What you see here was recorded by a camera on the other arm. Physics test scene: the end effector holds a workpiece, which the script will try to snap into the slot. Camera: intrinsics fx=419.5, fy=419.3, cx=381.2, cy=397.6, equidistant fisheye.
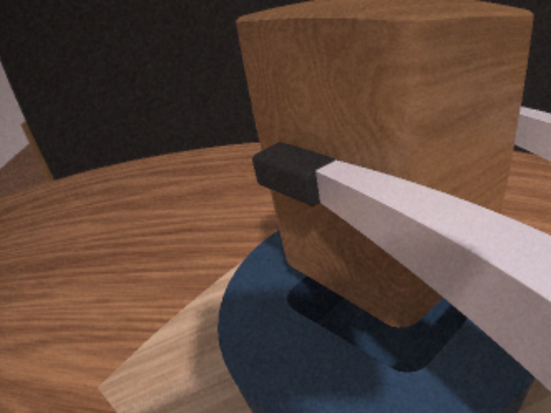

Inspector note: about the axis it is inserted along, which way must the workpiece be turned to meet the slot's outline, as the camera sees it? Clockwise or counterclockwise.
counterclockwise
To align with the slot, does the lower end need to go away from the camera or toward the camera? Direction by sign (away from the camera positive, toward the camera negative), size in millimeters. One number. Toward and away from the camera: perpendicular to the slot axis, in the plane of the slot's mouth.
-4.7
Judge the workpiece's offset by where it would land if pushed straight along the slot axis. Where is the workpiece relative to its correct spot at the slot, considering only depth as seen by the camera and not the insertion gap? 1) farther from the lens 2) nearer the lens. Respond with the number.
1
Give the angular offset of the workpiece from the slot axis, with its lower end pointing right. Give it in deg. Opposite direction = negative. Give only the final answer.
-0.1
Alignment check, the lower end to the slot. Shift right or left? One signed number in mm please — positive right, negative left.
+0.4
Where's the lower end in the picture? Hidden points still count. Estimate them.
(391, 250)
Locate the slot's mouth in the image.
(393, 285)
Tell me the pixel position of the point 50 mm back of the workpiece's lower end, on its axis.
(389, 100)
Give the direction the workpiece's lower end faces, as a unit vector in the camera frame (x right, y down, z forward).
[0.02, 0.52, 0.86]
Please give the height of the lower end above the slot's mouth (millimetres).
11.0 mm
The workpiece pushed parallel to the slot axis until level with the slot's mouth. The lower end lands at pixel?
(391, 276)
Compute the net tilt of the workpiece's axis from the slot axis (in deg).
0.1°
